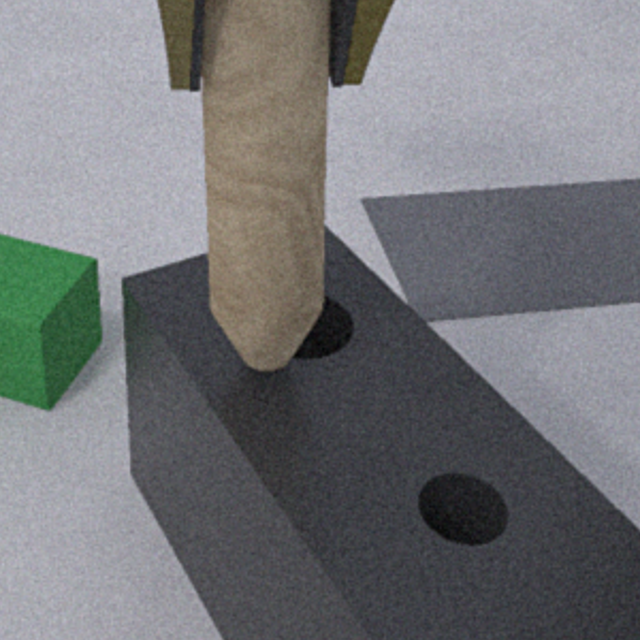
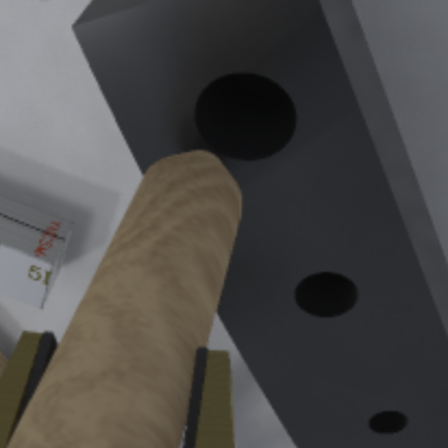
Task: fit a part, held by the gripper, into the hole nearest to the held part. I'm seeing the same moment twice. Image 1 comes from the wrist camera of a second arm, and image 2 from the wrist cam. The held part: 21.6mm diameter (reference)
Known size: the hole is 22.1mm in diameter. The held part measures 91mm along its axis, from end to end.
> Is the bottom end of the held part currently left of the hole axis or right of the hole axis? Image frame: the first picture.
Left
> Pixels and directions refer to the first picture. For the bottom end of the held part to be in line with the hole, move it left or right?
Right
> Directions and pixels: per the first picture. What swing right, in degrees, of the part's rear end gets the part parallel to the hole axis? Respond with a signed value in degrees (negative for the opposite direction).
3
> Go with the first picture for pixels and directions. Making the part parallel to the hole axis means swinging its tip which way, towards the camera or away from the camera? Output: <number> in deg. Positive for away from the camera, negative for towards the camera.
2
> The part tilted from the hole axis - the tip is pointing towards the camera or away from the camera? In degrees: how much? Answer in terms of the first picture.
Towards, 2°
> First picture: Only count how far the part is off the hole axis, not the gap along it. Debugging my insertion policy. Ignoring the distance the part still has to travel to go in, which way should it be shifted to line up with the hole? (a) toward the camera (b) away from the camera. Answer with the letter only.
b
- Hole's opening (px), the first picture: [301, 323]
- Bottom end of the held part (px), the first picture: [266, 354]
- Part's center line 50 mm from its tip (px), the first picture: [265, 129]
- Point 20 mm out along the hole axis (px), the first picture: [307, 246]
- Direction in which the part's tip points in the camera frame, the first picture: [0.01, 0.87, 0.49]
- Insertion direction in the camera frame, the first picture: [-0.03, 0.85, 0.52]
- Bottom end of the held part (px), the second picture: [201, 169]
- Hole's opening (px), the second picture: [245, 117]
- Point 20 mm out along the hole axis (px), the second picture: [235, 167]
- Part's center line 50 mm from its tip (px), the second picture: [148, 311]
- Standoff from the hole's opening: 3 mm
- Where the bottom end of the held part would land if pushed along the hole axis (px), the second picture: [203, 161]
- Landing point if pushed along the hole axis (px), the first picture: [266, 365]
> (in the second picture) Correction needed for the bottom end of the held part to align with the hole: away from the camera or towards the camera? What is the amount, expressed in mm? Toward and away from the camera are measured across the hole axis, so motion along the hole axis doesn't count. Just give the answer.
Towards, 14 mm
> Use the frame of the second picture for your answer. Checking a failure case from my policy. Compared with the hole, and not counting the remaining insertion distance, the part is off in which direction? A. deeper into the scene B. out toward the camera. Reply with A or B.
A
